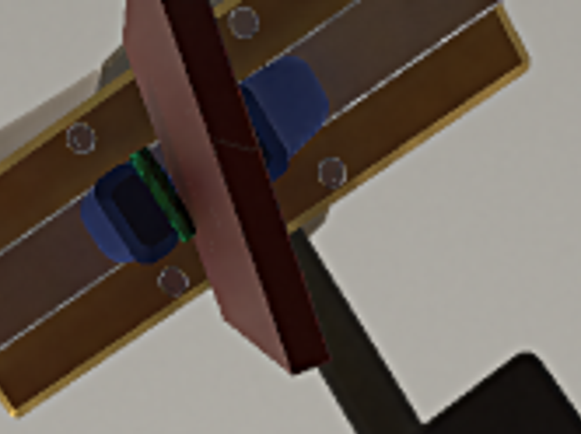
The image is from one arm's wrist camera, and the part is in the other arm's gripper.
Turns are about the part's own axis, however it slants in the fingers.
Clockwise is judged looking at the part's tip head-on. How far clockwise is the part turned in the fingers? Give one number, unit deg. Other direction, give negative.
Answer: 13
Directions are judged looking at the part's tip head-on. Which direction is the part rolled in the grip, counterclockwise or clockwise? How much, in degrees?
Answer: clockwise, 13 degrees
